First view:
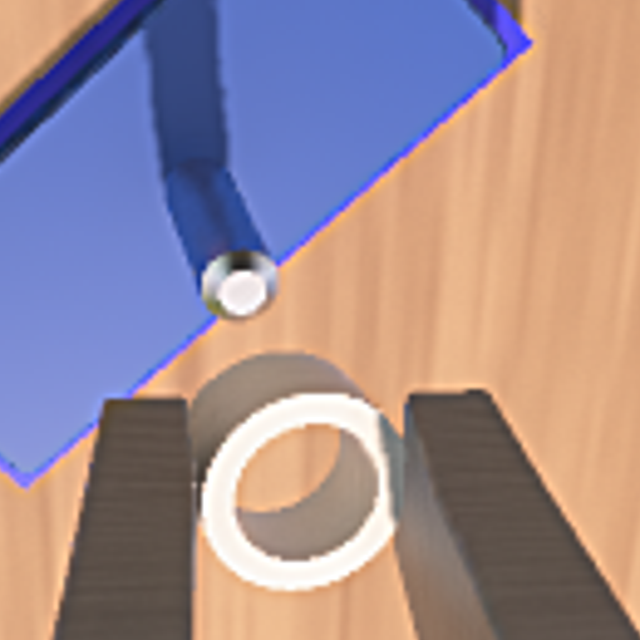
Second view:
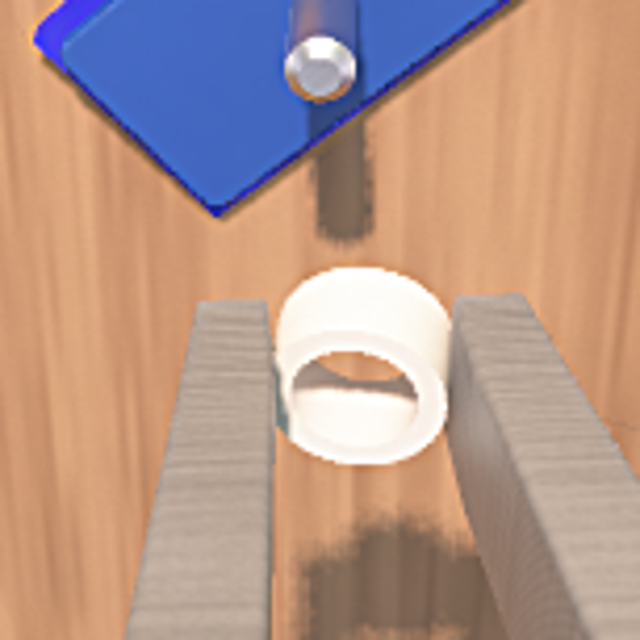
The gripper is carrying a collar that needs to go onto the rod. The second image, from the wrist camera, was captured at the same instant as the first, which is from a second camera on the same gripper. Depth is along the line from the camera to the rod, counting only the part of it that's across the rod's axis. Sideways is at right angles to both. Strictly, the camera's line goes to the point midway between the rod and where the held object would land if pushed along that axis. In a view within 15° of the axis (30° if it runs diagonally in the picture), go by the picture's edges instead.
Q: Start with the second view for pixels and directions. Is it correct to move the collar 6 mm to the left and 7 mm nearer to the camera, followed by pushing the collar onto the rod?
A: No. Tilt the collar's tail end 6.6° to the right and 4.2° nearer to the camera, pivoting on its leading end. Then make that move, and guide it straight on.

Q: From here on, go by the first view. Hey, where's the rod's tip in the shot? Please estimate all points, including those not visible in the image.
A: (242, 292)

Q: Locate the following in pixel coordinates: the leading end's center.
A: (271, 445)

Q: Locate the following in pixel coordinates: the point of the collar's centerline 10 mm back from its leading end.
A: (303, 488)

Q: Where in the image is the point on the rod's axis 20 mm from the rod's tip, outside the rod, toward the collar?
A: (274, 365)

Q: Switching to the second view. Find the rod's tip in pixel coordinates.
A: (320, 77)

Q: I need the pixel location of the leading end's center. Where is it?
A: (365, 335)

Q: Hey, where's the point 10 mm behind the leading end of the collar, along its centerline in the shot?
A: (355, 393)

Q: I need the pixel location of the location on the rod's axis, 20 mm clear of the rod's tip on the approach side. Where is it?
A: (317, 149)

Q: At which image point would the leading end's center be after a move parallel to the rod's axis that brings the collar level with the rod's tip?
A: (364, 121)

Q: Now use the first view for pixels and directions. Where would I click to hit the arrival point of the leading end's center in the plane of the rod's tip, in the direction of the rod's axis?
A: (191, 244)

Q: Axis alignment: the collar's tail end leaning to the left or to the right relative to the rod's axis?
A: Right
